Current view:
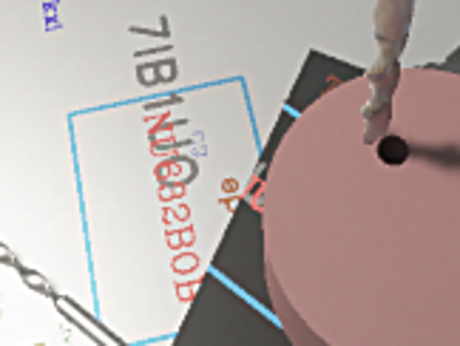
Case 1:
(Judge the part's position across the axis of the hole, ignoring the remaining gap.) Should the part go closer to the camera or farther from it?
Closer
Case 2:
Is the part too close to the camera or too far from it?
Too far
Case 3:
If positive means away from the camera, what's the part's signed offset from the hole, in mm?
+1.2 mm
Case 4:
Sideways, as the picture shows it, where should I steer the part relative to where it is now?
Further right
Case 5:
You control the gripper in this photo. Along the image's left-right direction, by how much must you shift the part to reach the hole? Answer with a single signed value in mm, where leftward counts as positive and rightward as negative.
-5.1 mm
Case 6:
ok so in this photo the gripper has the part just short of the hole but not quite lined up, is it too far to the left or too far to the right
too far to the left
